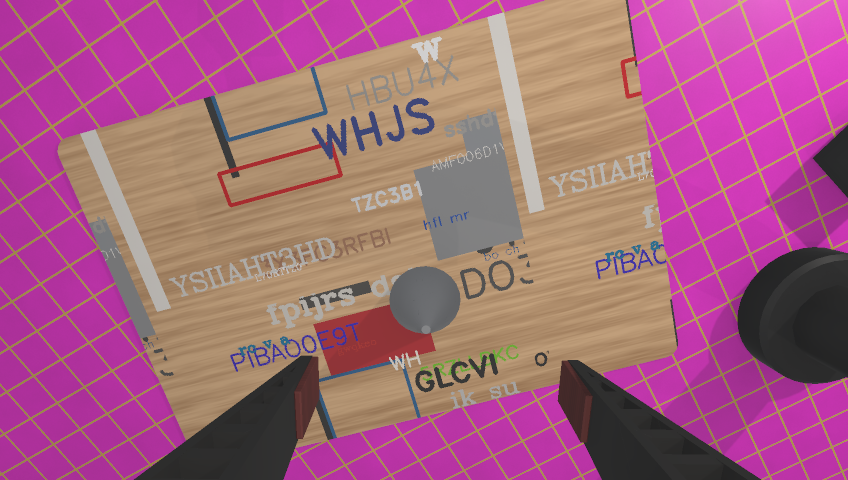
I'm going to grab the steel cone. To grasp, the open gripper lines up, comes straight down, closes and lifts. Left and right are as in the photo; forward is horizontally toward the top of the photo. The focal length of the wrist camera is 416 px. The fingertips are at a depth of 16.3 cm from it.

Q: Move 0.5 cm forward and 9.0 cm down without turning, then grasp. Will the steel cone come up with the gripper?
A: No.

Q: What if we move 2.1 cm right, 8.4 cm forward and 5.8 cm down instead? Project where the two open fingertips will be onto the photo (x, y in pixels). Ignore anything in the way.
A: (382, 153) and (575, 158)
